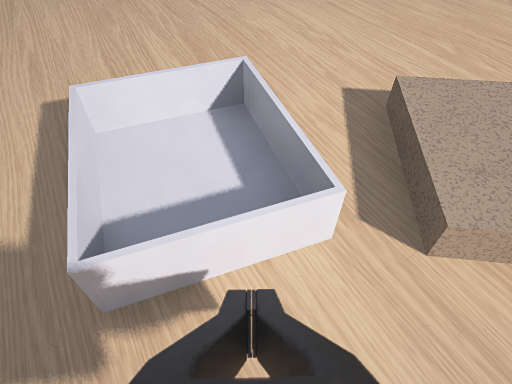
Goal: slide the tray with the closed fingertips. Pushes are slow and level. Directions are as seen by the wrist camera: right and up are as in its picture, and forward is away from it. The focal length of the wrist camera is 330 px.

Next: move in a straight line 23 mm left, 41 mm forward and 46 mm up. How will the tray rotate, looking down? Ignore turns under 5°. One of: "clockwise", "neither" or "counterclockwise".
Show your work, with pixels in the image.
The push goes from [251, 311] to [210, 199].
In the image, it goes mostly up.
The center of mass is at [191, 164]. Projected to the push's height, it's at [188, 148].
The push's line passes through the center of mass.
Pushing up, through the center of mass, slides it with almost no turn.
Answer: neither
